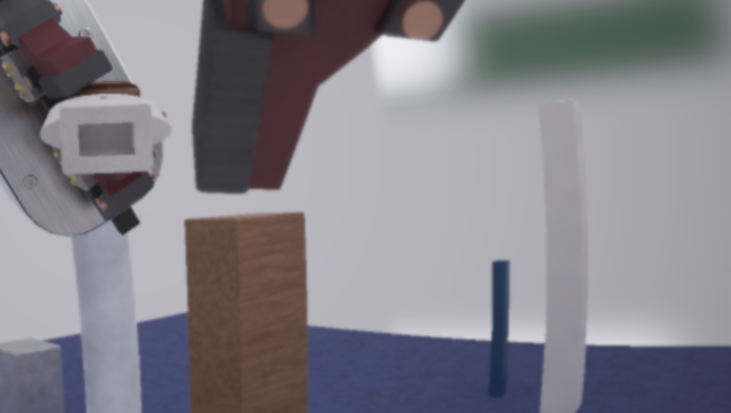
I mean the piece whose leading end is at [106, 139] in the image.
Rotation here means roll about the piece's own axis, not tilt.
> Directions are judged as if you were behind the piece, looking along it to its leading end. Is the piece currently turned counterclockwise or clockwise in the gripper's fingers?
counterclockwise
